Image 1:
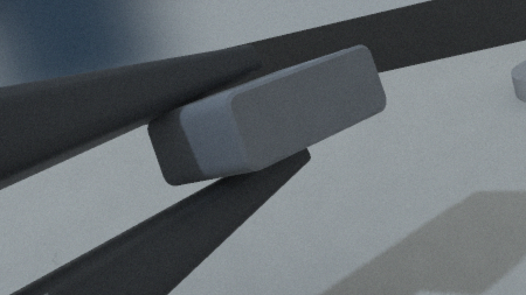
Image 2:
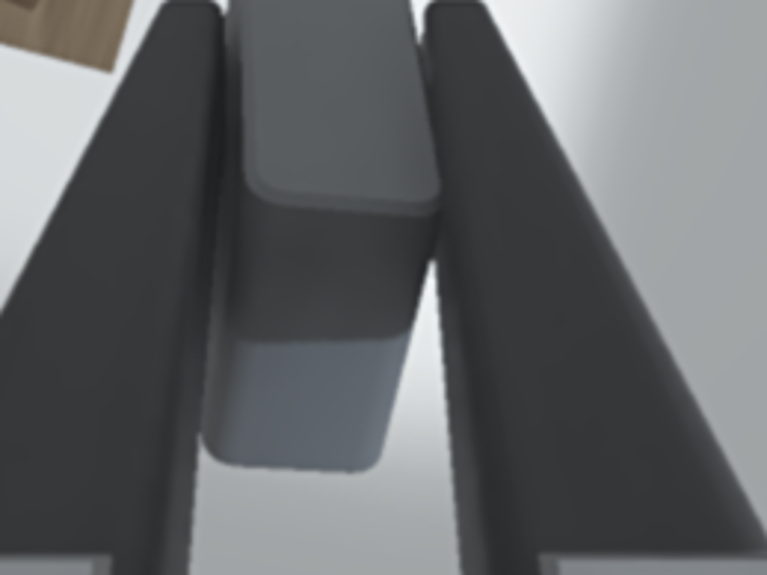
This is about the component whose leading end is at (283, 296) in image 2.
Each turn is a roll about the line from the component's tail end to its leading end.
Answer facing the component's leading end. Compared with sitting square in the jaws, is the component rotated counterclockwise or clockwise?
clockwise
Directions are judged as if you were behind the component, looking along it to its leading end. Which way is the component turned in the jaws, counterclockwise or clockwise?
counterclockwise
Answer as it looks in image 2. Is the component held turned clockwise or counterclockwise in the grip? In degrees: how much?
counterclockwise, 3°
